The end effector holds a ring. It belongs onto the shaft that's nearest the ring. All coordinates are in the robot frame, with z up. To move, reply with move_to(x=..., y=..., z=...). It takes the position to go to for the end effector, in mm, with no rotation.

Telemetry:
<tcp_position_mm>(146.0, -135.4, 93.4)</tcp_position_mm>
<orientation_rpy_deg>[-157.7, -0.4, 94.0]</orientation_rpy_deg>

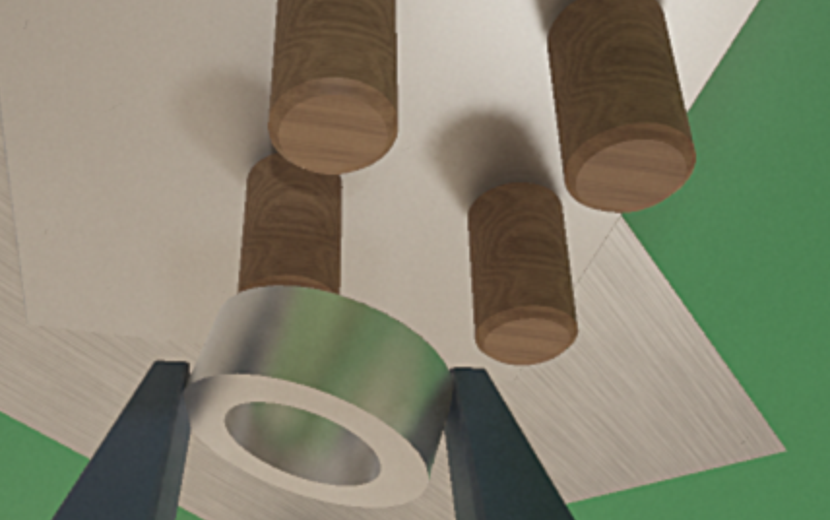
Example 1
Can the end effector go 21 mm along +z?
move_to(x=146.0, y=-135.4, z=114.4)
